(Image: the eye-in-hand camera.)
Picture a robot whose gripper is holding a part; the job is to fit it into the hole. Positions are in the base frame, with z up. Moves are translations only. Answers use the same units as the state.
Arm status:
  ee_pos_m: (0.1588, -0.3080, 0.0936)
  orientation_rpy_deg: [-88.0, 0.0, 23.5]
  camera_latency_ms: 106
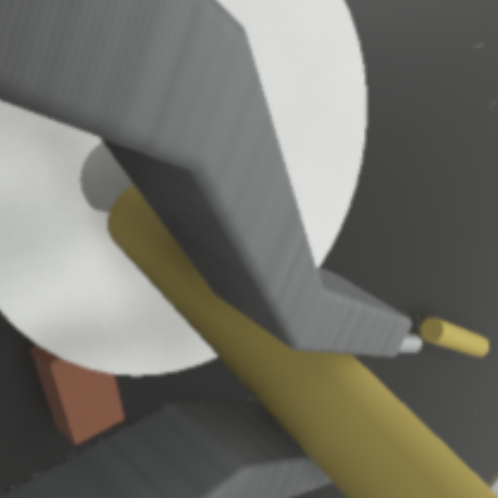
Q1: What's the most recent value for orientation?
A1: [-88.0, 0.0, 23.5]
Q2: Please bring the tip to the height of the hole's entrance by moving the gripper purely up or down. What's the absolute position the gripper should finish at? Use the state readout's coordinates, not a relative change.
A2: (0.1588, -0.3080, 0.0818)
